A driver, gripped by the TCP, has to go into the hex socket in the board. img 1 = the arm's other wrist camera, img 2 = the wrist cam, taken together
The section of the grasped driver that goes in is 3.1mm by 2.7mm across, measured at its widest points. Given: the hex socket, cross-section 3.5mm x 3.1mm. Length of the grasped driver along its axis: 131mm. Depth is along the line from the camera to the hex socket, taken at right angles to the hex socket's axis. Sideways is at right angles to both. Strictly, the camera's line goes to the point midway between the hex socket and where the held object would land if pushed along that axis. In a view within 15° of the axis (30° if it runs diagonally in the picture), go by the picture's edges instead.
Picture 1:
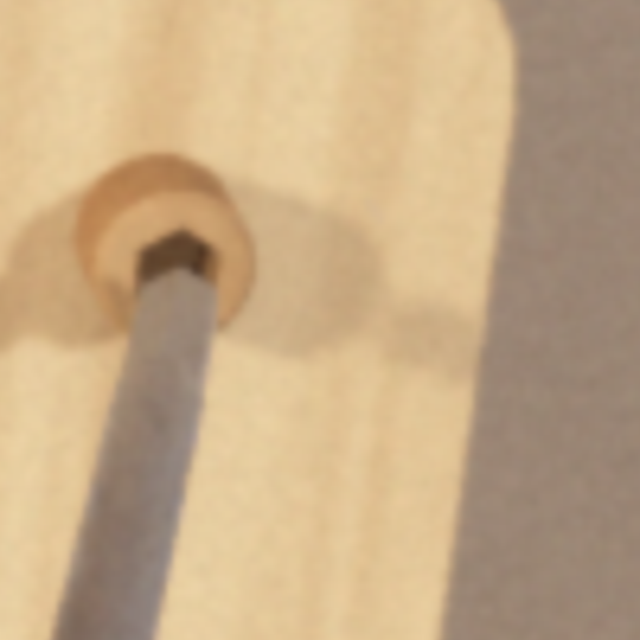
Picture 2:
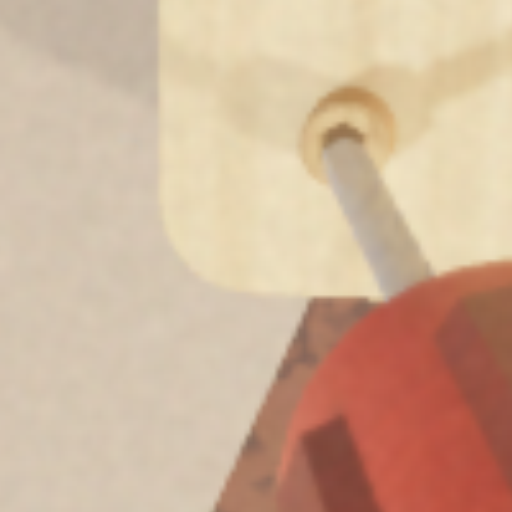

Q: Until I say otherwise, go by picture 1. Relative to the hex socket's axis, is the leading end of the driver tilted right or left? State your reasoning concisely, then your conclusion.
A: Leading end at (180, 306)
20 mm back along its center line: (134, 504)
If it were straight, that would be at (291, 520)
The difference has a component of 131.7 px left
At about 31.68 px/mm, that's 131.7 / 31.68 = 4.2 mm
Its back end leans asin(4.2 / 20) = 12° that way, so its leading end points right
So: Right

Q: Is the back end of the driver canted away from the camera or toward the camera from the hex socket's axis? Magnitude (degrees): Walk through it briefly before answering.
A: Leading end at (180, 306)
20 mm back along its center line: (134, 504)
If it were straight, that would be at (291, 520)
The difference has a component of 78.2 px toward the camera
At about 28.31 px/mm, that's 78.2 / 28.31 = 2.8 mm
Its back end leans asin(2.8 / 20) = 8° that way, so its leading end points away from the camera
So: Toward, 8°

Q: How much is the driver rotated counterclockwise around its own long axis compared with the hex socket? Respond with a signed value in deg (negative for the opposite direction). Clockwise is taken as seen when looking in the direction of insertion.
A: 4

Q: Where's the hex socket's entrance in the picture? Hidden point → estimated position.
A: (177, 273)

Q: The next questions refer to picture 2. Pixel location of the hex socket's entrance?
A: (343, 147)

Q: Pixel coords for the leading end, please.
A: (344, 159)

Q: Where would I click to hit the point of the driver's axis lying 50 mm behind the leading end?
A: (478, 420)

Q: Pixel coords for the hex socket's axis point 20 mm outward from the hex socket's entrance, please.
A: (300, 227)

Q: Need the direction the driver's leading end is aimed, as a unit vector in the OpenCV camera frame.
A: [-0.27, -0.21, 0.94]

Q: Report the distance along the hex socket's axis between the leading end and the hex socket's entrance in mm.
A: 3.4 mm

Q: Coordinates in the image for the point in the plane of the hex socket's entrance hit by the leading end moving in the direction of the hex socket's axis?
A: (351, 146)

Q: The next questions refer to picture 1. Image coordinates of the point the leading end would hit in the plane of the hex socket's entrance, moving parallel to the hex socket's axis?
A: (163, 273)

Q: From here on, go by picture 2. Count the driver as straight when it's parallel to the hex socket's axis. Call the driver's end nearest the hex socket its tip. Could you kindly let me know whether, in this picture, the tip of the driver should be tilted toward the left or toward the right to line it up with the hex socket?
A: The tip should be tilted toward the right.

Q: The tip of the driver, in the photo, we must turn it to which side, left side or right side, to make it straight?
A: right
